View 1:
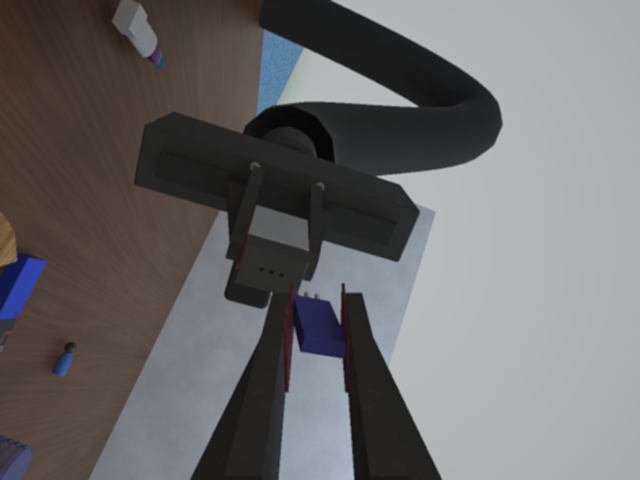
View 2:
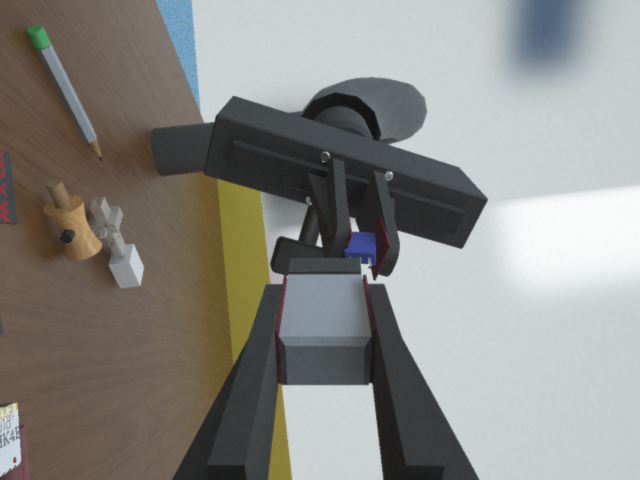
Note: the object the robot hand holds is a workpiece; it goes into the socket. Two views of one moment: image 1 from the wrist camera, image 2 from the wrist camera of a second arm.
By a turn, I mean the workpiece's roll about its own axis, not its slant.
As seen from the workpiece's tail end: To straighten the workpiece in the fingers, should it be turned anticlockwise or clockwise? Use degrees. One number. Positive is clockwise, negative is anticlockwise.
-15.0

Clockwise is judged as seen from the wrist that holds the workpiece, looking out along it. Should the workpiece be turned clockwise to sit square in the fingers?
No
